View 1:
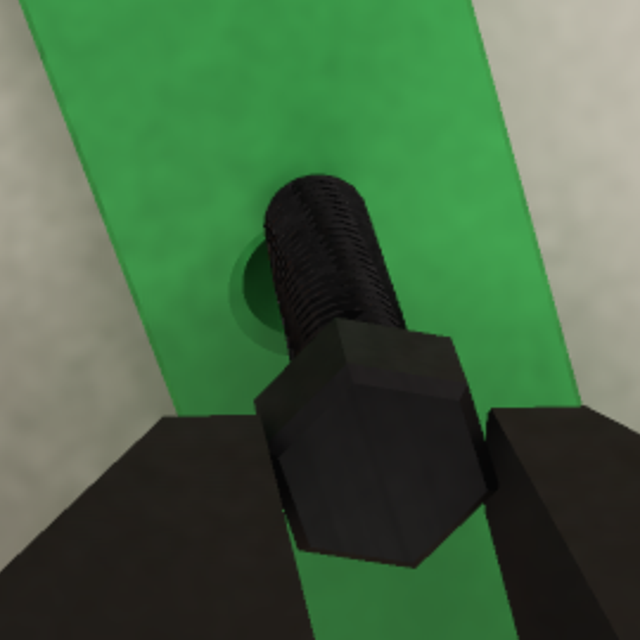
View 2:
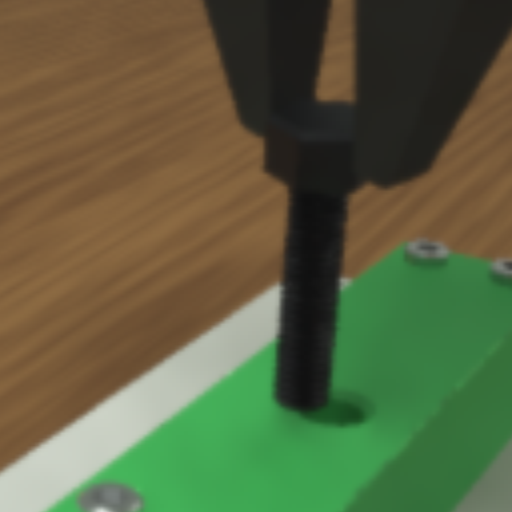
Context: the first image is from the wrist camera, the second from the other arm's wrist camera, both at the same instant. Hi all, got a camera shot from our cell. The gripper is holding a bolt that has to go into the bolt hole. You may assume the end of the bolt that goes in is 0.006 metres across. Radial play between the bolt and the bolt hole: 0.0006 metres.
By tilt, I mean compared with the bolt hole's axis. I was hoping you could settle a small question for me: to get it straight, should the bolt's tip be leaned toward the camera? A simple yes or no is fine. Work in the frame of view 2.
Yes
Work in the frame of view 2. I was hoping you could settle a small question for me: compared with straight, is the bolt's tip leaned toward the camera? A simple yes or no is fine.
No
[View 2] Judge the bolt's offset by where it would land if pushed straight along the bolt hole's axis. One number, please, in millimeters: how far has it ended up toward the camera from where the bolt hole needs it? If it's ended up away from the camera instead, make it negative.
+4 mm
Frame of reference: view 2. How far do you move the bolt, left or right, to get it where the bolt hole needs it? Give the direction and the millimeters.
3 mm right
